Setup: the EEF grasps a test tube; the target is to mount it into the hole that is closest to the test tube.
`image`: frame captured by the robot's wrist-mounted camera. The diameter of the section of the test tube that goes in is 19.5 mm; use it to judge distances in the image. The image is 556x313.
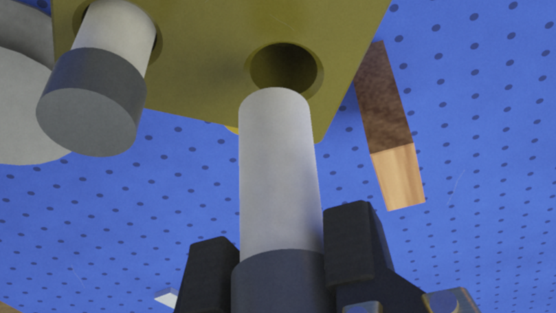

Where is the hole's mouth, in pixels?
(283, 75)
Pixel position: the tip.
(274, 111)
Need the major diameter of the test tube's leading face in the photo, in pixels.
64
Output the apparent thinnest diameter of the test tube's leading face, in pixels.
45
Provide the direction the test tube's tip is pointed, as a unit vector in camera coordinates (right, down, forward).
[-0.07, -0.81, 0.58]
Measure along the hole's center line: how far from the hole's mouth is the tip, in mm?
21.5 mm
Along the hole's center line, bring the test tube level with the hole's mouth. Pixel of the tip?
(275, 61)
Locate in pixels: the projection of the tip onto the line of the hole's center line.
(282, 124)
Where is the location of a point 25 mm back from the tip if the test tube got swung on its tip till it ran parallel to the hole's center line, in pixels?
(271, 181)
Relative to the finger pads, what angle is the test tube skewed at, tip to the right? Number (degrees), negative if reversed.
-3
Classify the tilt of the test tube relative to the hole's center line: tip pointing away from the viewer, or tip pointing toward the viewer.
toward
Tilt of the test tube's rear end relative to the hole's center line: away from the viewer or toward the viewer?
away
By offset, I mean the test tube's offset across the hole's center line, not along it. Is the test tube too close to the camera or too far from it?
Too close
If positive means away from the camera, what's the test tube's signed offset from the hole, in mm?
-5.1 mm
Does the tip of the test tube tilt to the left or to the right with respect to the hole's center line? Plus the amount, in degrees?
4° left
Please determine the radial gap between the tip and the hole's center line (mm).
5.7
